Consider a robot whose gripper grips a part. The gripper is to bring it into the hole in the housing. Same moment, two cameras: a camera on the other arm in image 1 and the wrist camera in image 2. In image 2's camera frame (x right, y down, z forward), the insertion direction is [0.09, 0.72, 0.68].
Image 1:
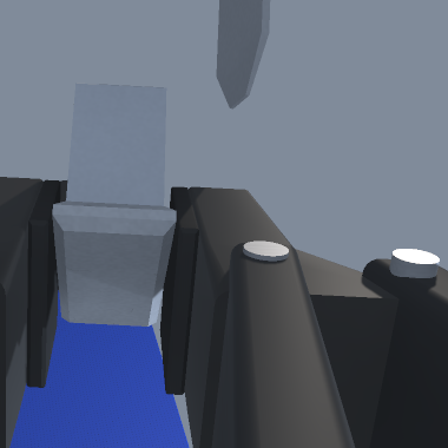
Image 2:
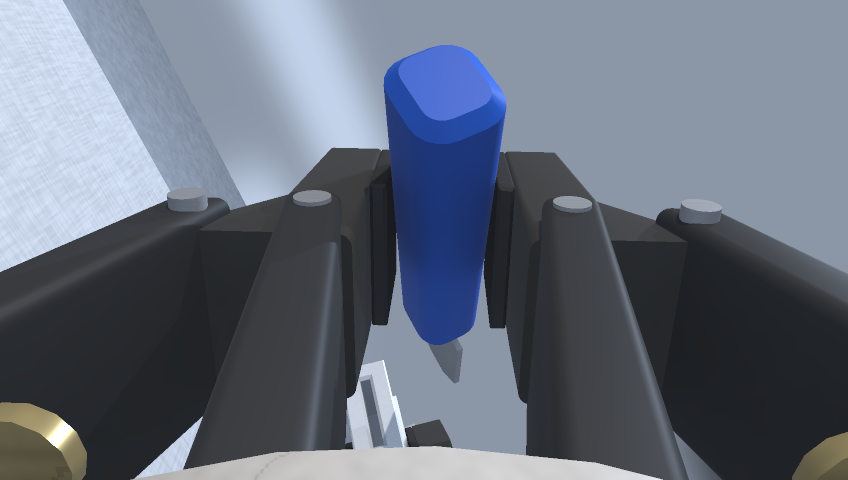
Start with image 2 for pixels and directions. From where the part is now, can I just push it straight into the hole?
Not yet. Tilt the part's rear end 17.7° away from the viewer, pivoting on its tip. Twist it 13.2° clockwise, as seen from its rear end. Shift the part 19.7 mm to the left and 3.3 mm toward the viewer. Then slide it straight in.
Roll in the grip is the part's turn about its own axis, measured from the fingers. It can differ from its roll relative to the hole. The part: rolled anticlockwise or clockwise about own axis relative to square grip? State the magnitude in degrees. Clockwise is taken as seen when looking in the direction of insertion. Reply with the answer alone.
Anticlockwise, 29.3°
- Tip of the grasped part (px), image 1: (239, 102)
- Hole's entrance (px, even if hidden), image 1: (117, 147)
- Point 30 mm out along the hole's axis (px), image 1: (125, 3)
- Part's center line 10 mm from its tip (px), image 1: (241, 44)
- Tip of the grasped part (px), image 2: (437, 359)
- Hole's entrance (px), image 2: (371, 410)
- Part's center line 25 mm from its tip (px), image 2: (438, 322)
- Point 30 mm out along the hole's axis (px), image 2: (353, 340)
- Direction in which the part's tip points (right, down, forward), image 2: [0.01, 0.49, 0.87]
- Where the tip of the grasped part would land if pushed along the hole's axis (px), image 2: (440, 385)
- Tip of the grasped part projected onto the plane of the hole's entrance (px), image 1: (240, 161)
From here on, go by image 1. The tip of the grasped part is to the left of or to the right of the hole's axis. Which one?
Right
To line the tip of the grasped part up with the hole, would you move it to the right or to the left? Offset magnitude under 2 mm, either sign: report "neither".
Left
